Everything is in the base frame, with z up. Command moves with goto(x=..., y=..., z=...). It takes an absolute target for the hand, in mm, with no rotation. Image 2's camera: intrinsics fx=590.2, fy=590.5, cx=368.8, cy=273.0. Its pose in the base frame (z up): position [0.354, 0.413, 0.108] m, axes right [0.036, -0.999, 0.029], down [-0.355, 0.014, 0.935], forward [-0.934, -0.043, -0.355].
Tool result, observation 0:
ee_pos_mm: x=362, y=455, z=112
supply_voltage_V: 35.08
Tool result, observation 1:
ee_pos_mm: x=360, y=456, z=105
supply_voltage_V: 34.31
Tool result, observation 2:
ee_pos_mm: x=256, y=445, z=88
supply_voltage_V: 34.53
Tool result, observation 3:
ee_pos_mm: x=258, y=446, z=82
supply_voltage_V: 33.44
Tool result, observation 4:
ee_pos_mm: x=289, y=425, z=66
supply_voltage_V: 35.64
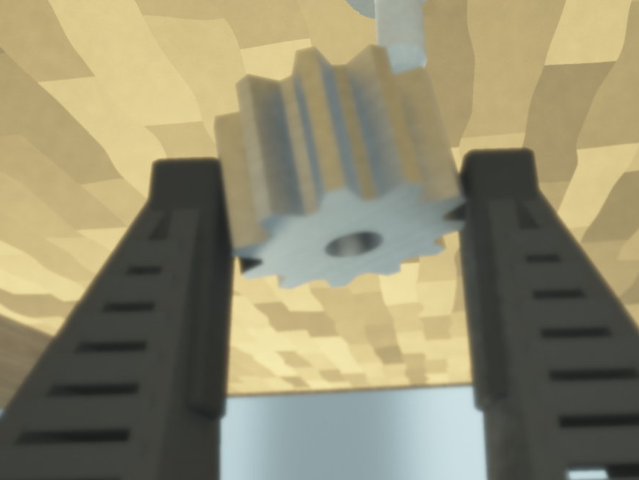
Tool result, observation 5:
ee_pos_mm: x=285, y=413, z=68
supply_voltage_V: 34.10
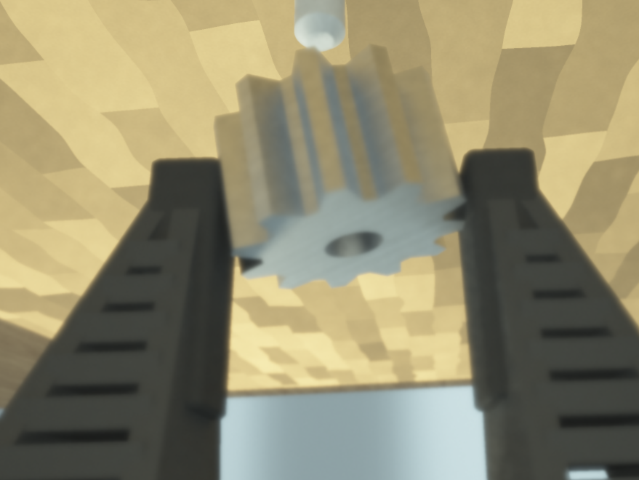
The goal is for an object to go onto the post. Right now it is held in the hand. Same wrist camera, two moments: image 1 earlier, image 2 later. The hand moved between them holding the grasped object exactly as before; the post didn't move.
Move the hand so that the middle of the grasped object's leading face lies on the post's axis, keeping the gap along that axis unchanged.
goto(x=286, y=414, z=68)
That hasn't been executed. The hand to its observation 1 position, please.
goto(x=360, y=456, z=105)
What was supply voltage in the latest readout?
34.10 V
